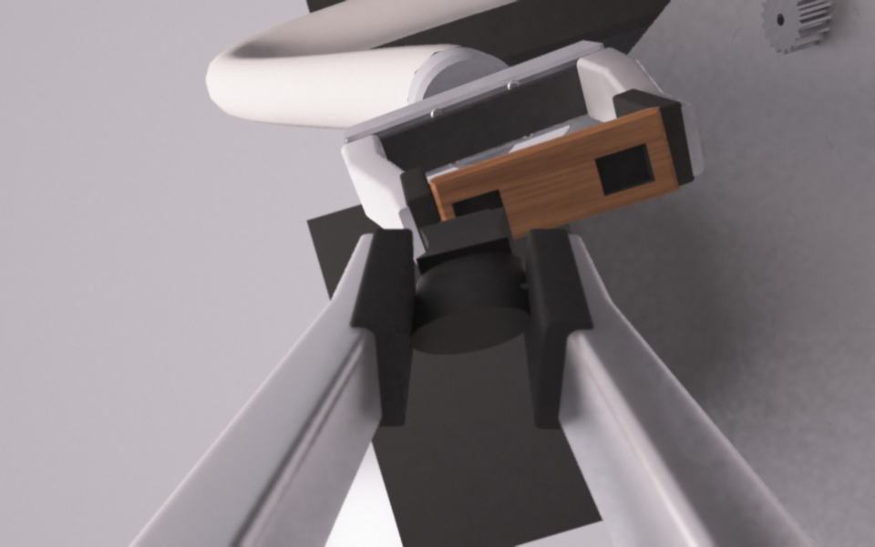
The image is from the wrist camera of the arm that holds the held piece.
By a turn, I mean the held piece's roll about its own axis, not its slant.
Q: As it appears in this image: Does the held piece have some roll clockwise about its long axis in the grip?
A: no

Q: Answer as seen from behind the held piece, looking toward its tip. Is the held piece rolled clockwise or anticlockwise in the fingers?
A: anticlockwise

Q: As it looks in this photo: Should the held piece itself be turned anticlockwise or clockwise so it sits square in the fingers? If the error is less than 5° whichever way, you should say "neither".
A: clockwise

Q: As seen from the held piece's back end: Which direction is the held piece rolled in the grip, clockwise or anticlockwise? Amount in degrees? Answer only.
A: anticlockwise, 16°
